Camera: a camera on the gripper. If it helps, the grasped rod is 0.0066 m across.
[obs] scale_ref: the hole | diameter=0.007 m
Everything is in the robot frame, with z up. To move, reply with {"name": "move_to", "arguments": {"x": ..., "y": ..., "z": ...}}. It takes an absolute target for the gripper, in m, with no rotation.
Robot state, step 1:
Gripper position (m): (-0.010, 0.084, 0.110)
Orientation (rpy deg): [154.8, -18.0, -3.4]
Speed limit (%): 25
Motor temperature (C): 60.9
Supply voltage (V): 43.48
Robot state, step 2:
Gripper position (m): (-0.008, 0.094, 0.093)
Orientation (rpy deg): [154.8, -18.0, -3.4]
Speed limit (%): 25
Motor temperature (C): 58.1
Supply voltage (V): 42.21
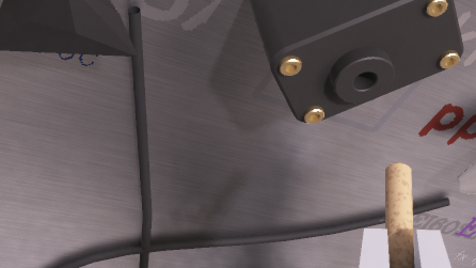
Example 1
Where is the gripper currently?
(-0.008, 0.094, 0.093)

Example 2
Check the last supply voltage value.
42.21 V

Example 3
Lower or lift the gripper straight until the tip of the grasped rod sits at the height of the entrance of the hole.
{"name": "move_to", "arguments": {"x": -0.008, "y": 0.094, "z": 0.061}}

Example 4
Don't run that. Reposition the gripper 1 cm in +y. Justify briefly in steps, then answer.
Now at (-0.008, 0.094, 0.093)
Move by (0.000, 0.010, 0.000)
x: -0.008 + 0.000 = -0.008
y: 0.094 + 0.010 = 0.104
z: 0.093 + 0.000 = 0.093
Final answer: {"name": "move_to", "arguments": {"x": -0.008, "y": 0.104, "z": 0.093}}
